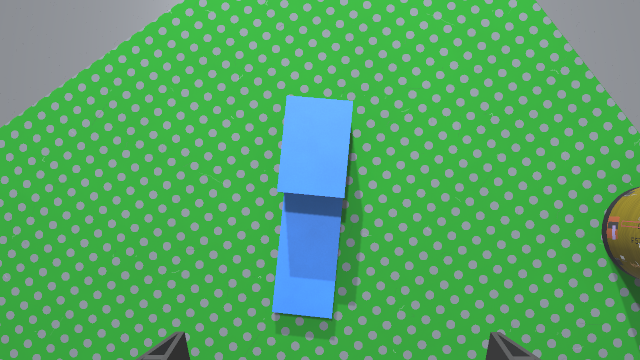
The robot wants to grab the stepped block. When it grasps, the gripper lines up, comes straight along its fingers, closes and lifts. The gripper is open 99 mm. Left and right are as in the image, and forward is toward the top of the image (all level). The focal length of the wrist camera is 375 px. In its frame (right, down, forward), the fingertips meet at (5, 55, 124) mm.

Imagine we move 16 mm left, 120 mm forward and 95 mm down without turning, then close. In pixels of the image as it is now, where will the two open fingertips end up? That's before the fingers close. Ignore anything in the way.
(226, 83) and (390, 79)

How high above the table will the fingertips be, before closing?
49 mm

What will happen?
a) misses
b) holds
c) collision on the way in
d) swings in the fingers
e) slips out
a
